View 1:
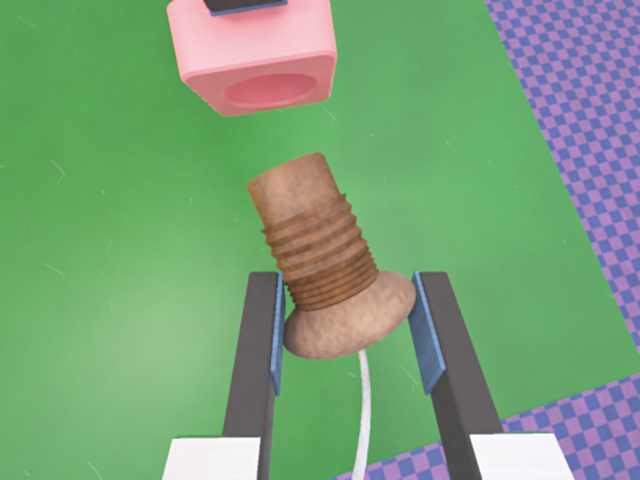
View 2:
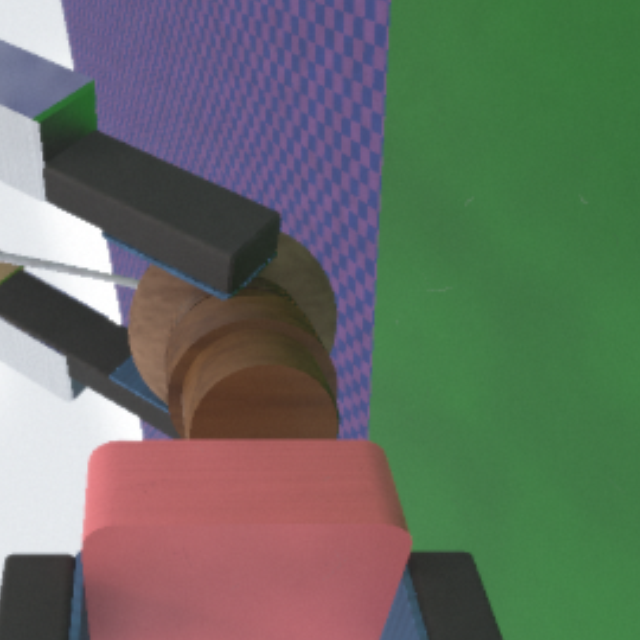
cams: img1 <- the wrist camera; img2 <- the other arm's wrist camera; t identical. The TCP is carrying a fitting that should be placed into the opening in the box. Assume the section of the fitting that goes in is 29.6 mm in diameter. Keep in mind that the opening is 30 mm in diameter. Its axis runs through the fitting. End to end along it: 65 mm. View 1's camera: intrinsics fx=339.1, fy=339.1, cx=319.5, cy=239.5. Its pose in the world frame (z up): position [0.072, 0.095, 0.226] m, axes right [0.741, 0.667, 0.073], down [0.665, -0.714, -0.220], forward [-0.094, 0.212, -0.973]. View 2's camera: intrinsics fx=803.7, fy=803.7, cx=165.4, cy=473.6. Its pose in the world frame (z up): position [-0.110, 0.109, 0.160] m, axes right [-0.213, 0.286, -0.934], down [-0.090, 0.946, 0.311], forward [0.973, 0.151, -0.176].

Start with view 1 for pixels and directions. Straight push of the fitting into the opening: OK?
No. Swing the fitting's back end 14° left, pivoting on its tip. Move the fitting 7 mm to the near side. Then slide it straight in.
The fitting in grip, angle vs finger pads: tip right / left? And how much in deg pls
left, 24°
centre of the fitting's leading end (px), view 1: (284, 169)
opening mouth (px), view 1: (271, 92)
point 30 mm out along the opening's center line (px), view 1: (287, 185)
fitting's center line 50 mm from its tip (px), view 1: (340, 295)
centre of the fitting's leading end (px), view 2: (263, 433)
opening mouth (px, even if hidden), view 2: (239, 531)
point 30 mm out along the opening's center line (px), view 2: (227, 414)
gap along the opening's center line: 24 mm
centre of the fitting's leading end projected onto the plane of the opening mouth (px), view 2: (277, 528)
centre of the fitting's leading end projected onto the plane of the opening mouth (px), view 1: (272, 98)
